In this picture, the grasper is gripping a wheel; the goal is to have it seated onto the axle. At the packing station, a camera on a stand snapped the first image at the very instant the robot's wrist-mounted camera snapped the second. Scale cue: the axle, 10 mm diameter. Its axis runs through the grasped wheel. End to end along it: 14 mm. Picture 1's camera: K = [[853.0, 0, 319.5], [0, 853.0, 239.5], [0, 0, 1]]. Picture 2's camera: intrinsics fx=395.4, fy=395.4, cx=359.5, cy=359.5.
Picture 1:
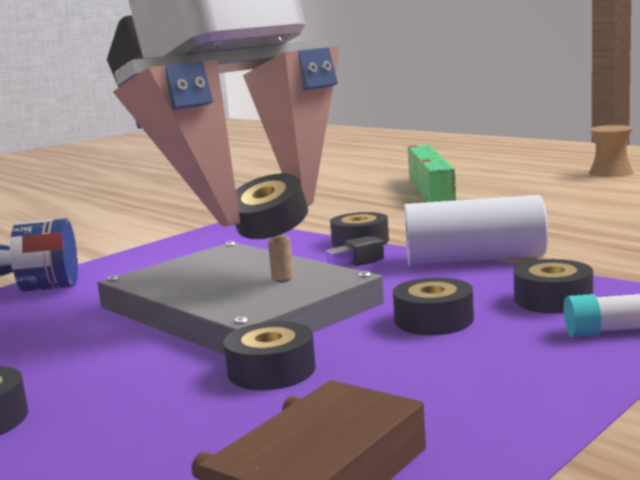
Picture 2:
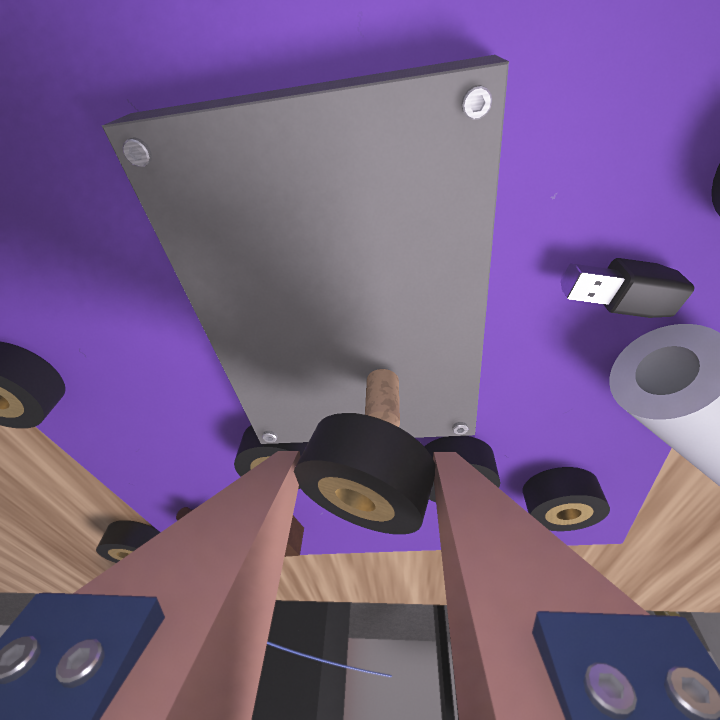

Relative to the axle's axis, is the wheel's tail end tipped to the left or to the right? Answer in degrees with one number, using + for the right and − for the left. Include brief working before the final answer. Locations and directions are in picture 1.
Leading end at (273, 219)
10 mm back along its center line: (266, 200)
If it were straight, that would be at (270, 197)
The difference has a component of 4.9 px to the left
At about 2.31 px/mm, that's 4.9 / 2.31 = 2.1 mm
Its tail end leans asin(2.1 / 10) = 12° that way, so its leading end points to the right
Answer: -12
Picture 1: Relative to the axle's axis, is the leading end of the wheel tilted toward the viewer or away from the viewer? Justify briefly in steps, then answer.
Leading end at (273, 219)
10 mm back along its center line: (266, 200)
If it were straight, that would be at (270, 197)
The difference has a component of 1.1 px toward the viewer
At about 0.47 px/mm, that's 1.1 / 0.47 = 2.3 mm
Its tail end leans asin(2.3 / 10) = 13° that way, so its leading end points away from the viewer
Answer: Away
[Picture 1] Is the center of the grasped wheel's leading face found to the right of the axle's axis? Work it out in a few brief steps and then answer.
Leading end at (273, 219), axle at (278, 236)
Gap along the axis ≈ 7.7 mm
Pushed straight on, it lands at (274, 236)
Its miss has a component of 3.9 px to the left
Scale that way ≈ 2.27 px/mm
Offset = 3.9 / 2.27 = 1.7 mm
Answer: No
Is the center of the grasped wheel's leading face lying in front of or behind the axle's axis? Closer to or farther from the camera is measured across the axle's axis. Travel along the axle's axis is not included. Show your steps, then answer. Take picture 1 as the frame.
Picture 1: leading end at (273, 219), axle at (278, 236)
Picture 2: leading end at (374, 451), axle at (382, 428)
Let g be the gap along the axis, d the offset away from picture 1's camera, and s the offset to the right in picture 1
s ≈ -1.7 mm
In picture 1 it looks 7.3 mm out along the axis: 0.97 g + 0.25 d = 7.3
In picture 2 it looks 5.9 mm out along the axis: 0.79 g - 0.52 d + 0.34 s = 5.9
Solving: g = 7.7 mm, d = -0.7 mm
Answer: In front
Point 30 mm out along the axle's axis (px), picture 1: (272, 169)
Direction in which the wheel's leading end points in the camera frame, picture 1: [0.27, 0.83, 0.49]
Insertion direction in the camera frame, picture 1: [0.08, 0.96, 0.26]
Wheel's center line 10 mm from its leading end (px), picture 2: (361, 485)
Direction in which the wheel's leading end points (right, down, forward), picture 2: [0.36, -0.69, 0.63]
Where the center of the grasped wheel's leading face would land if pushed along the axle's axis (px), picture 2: (375, 427)
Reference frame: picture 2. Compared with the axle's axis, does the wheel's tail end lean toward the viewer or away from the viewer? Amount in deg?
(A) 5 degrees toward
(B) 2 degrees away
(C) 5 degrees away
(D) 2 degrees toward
C
